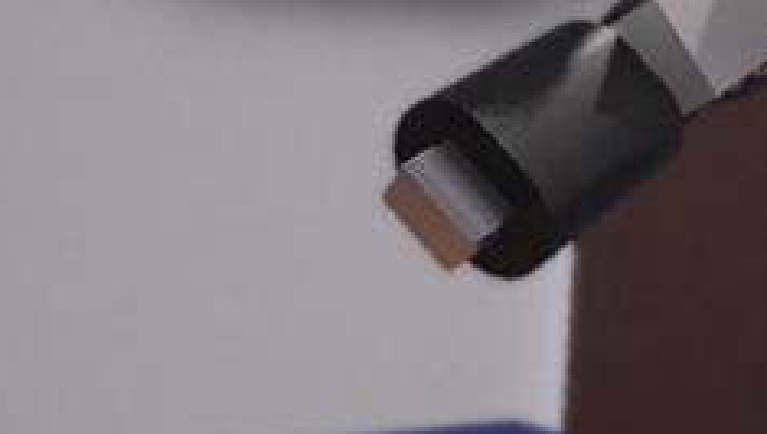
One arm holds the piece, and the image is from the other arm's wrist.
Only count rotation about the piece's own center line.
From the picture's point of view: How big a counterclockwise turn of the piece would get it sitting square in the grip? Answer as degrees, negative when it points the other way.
-14.3

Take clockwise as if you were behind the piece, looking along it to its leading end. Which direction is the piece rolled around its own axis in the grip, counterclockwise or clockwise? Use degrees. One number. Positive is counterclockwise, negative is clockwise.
-14.3

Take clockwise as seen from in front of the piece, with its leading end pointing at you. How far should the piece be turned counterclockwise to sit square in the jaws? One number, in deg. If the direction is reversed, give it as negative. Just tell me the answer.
-14.3
